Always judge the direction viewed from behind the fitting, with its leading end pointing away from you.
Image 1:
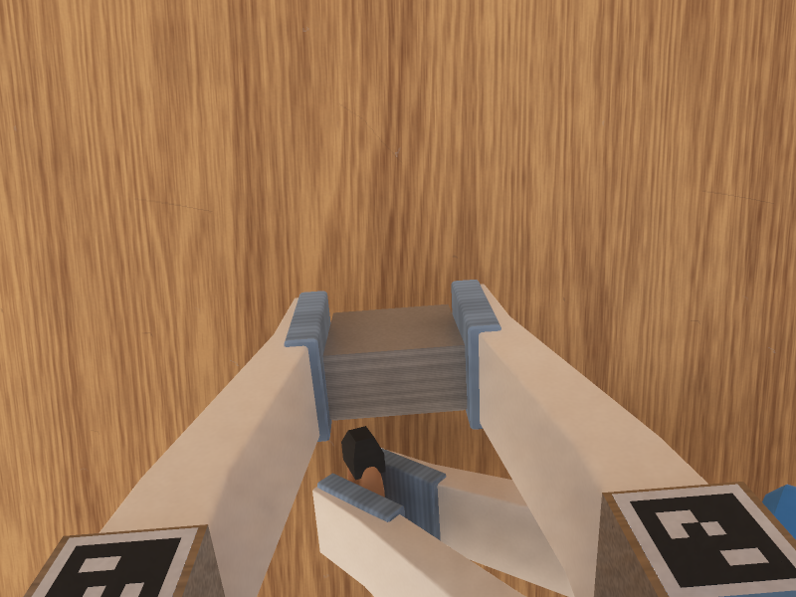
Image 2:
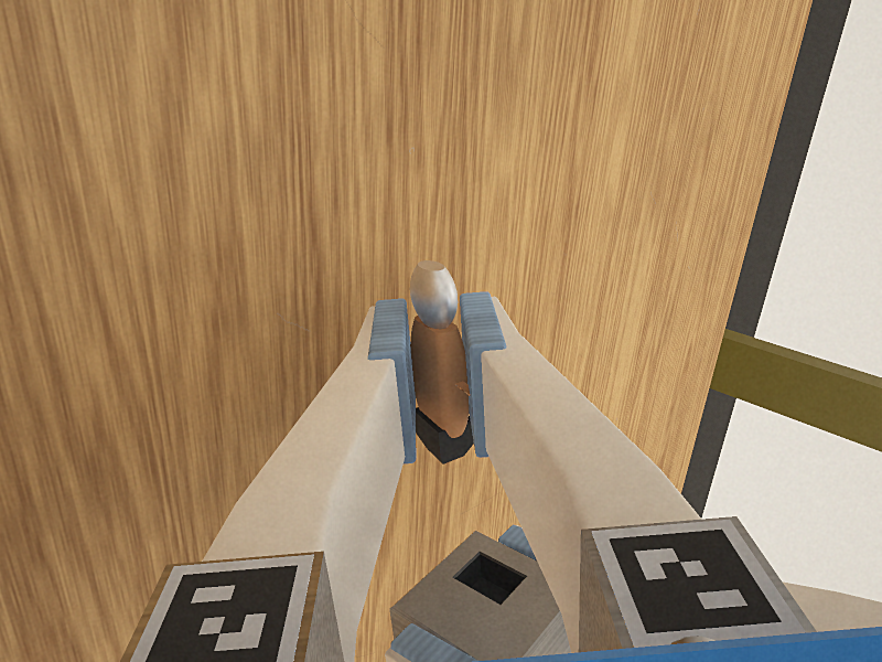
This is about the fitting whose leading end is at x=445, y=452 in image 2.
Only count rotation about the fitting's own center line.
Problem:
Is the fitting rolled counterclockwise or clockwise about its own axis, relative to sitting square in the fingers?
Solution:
counterclockwise
